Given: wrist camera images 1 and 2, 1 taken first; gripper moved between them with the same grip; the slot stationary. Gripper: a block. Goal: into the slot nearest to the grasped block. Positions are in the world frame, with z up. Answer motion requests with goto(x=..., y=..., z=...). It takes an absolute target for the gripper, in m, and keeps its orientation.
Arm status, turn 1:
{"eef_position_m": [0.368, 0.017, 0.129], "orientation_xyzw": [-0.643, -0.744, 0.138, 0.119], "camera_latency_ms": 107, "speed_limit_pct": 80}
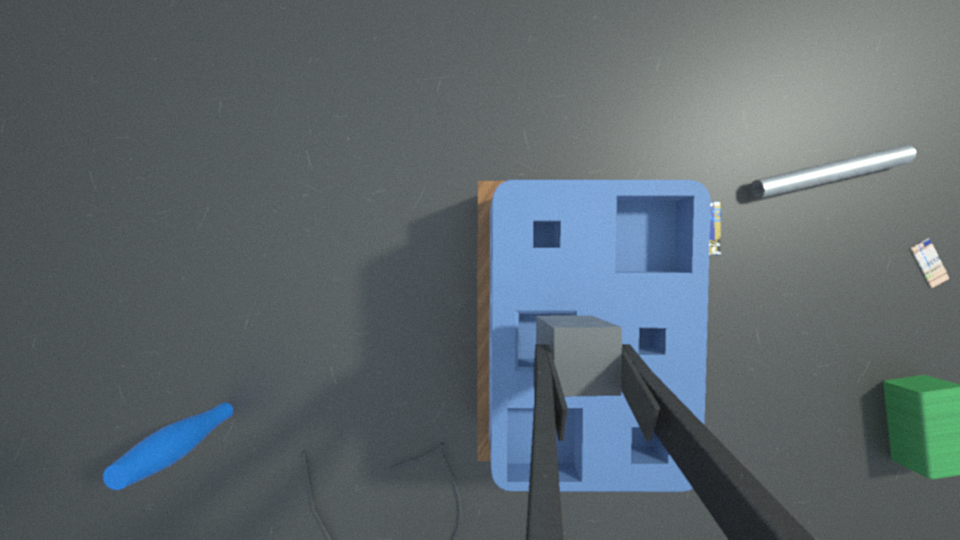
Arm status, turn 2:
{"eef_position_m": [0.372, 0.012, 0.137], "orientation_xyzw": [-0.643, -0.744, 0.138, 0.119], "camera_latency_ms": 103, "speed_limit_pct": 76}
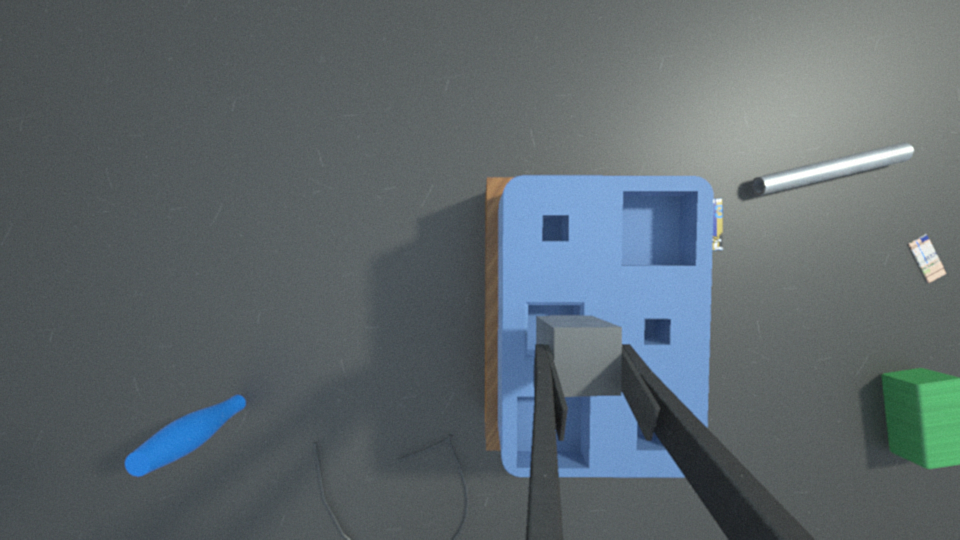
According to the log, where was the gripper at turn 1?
[0.368, 0.017, 0.129]
